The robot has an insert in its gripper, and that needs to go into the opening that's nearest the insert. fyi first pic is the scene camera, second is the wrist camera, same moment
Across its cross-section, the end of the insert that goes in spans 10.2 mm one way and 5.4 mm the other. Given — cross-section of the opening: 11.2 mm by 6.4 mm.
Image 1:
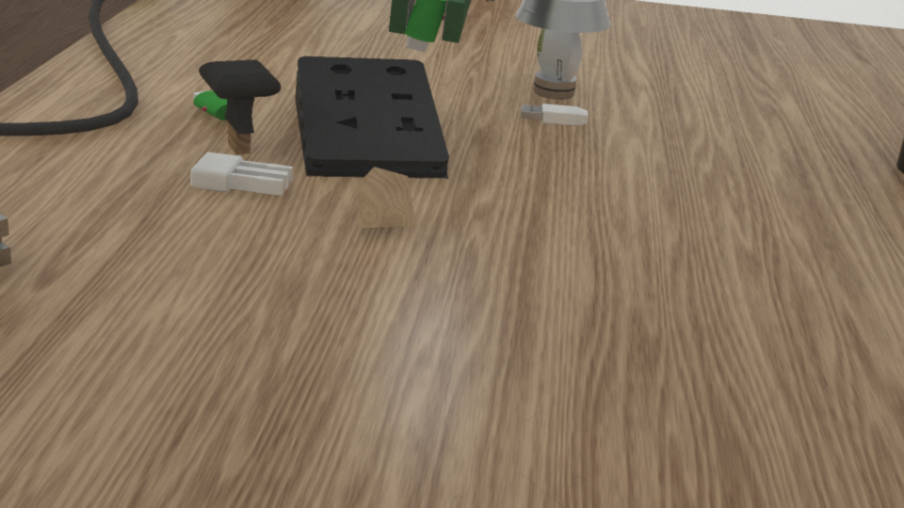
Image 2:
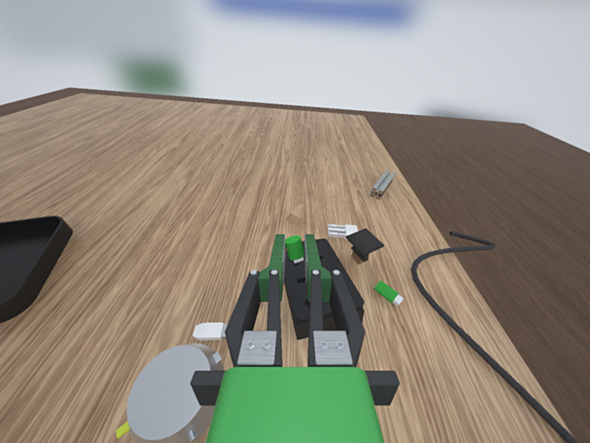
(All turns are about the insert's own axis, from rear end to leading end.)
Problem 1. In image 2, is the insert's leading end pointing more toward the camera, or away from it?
Away

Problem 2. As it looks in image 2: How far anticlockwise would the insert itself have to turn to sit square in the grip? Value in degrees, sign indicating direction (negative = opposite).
-15
